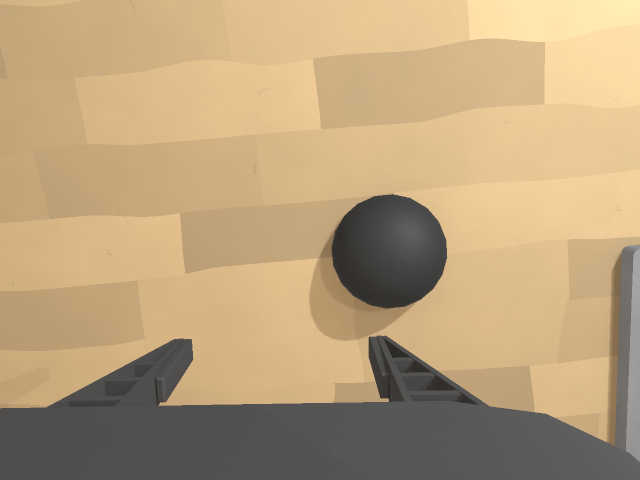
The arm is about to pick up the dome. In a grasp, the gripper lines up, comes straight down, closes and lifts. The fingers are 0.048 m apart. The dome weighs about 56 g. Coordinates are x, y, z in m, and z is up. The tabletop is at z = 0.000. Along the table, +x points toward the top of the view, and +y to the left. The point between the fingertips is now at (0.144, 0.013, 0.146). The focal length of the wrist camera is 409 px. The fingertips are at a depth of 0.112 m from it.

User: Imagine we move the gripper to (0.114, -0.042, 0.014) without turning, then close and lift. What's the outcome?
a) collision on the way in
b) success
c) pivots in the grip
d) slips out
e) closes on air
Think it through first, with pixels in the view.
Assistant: Open fingertips: (349, 300) and (428, 299)
Their height above the table: 0.014 m
Way in: clear.
The fingers overlap it by 0.012 m from their tips.
They meet a corner or a slope.
That's too steep for friction to hold.
Answer: d
